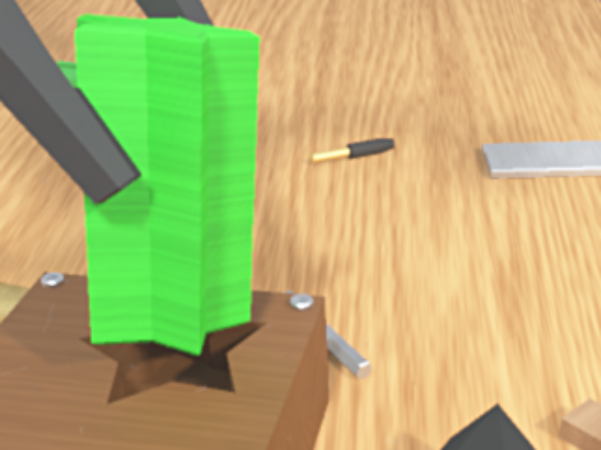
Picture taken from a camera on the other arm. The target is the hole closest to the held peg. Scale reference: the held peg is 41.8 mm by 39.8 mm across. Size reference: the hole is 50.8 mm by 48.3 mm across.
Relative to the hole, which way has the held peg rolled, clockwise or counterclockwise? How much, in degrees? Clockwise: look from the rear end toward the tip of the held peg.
clockwise, 12°
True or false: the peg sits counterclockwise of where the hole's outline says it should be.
False.
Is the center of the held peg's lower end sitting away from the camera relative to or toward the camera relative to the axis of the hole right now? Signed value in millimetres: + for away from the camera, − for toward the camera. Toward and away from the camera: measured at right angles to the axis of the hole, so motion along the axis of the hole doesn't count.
-1
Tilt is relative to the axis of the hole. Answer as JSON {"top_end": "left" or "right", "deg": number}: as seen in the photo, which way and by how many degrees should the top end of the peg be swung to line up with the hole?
{"top_end": "left", "deg": 9}
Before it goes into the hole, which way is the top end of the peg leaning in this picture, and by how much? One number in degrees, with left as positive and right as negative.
-9°
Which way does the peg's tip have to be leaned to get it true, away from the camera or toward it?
Away
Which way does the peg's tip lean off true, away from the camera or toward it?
Toward
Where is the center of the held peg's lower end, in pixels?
(164,325)
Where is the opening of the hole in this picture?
(173,348)
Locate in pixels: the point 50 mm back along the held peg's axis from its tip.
(161,122)
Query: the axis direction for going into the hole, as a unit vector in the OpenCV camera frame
[0.02, 0.76, 0.65]
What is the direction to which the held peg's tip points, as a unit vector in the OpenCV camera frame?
[-0.09, 0.87, 0.48]
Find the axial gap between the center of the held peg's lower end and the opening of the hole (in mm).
8 mm
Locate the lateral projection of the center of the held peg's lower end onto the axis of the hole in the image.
(168,322)
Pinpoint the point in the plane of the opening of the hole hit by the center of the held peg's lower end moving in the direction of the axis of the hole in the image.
(168,351)
